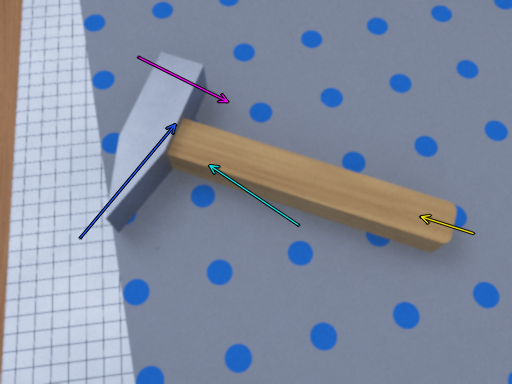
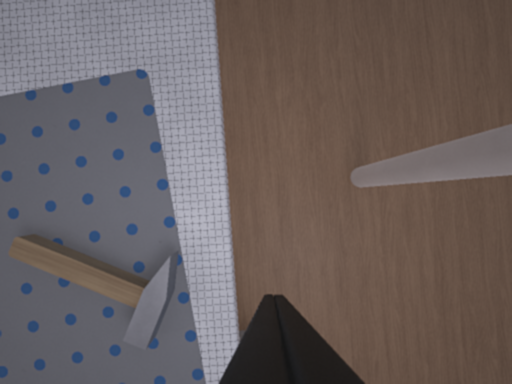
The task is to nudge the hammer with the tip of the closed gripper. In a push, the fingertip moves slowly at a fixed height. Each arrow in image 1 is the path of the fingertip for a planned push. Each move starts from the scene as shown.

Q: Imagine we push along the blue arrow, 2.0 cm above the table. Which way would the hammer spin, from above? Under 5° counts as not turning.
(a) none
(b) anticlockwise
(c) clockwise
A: b

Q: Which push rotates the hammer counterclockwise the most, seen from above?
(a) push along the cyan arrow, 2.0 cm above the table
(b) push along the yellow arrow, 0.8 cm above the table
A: (a)
